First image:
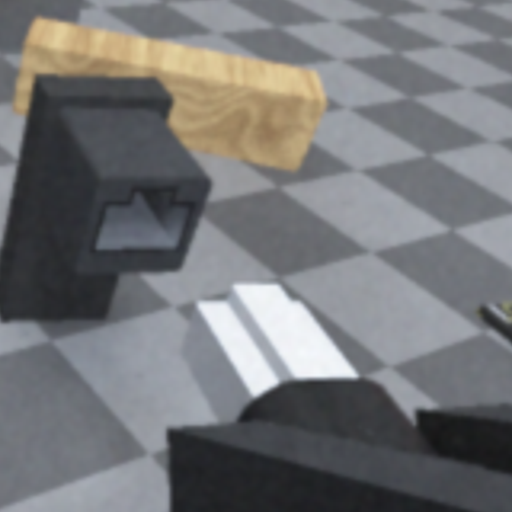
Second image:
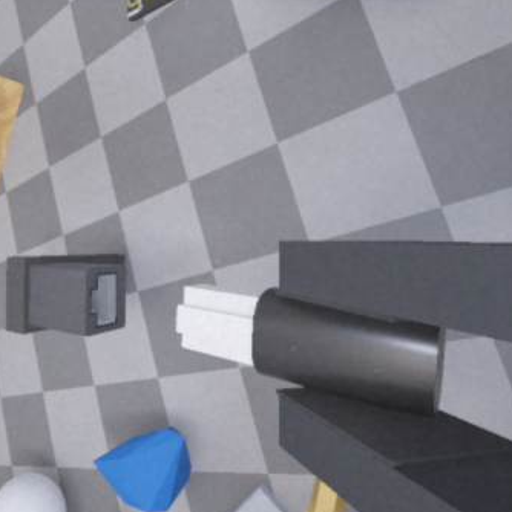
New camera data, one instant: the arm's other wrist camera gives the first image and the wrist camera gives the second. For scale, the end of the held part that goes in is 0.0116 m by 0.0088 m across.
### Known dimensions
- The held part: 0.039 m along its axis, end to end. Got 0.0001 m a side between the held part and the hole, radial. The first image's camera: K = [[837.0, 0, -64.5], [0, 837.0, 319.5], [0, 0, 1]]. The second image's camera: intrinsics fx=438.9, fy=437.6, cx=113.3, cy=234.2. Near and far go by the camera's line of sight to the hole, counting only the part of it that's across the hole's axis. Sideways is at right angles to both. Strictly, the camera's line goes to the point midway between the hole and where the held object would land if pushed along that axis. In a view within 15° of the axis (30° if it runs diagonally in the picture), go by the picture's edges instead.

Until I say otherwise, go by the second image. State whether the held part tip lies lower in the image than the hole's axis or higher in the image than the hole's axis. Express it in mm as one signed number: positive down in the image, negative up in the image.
+1.0
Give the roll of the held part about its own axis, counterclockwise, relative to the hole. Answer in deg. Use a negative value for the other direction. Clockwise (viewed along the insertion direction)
+1
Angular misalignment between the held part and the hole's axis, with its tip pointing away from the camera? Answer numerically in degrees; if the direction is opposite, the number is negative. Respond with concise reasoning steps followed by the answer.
Tip at (191, 314)
30 mm back along its center line: (363, 348)
If it were straight, that would be at (365, 336)
The difference has a component of 1.2 px towards the camera
At about 1.15 px/mm, that's 1.2 / 1.15 = 1.0 mm
Its tail end leans asin(1.0 / 30) = 2° that way, so its tip points away from the camera
=> +2
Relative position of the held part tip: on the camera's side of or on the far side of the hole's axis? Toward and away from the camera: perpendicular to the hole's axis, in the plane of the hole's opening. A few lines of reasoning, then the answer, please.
The second image: tip at (191, 314), hole at (106, 299)
The first image: tip at (238, 325), hole at (142, 227)
Let g be the gap along the axis, d the offset away from the second image's camera, and s the offset downward in the second image
s ≈ 1.0 mm
In the second image it looks 16.9 mm out along the axis: 0.78 g + 0.63 d = 16.9
In the first image it looks 3.0 mm across the axis (right is positive): -0.77 d - 0.64 s = 3.0
Solving: g = 25.5 mm, d = -4.7 mm
=> camera's side
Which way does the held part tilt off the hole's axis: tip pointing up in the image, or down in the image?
up
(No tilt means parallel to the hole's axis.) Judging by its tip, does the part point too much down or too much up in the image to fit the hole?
up
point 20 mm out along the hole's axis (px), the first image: (204, 325)
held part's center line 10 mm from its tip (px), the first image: (279, 389)
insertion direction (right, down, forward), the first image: [-0.17, -0.65, 0.74]
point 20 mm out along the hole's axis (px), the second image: (179, 308)
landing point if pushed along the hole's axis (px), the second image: (93, 301)
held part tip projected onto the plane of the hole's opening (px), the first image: (151, 197)
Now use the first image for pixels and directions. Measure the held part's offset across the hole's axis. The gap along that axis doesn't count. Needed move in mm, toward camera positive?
-3.6 mm
